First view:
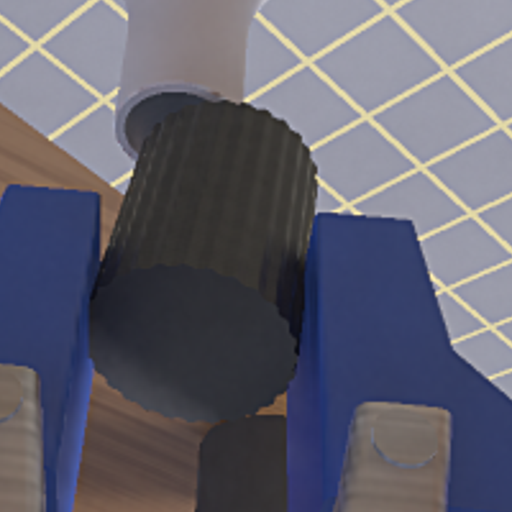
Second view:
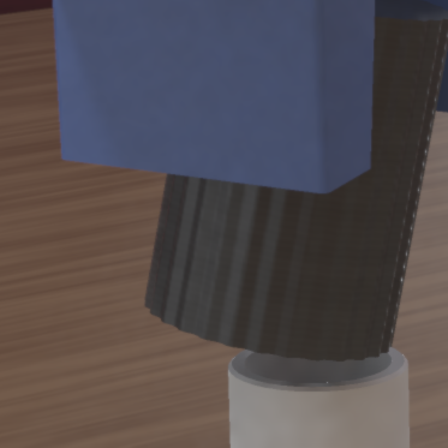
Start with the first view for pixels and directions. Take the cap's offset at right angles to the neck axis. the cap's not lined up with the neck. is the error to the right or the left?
to the right
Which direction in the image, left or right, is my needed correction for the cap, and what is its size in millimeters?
Left, 5.6 mm
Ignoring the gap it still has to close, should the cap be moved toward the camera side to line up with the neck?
Yes
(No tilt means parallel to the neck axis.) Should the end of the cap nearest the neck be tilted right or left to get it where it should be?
left
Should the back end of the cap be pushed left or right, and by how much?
Right, 6°
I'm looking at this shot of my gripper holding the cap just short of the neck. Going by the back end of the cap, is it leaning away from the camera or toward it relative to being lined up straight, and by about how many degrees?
Toward the camera, 10°
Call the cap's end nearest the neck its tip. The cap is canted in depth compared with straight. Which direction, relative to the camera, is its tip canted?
Away from the camera
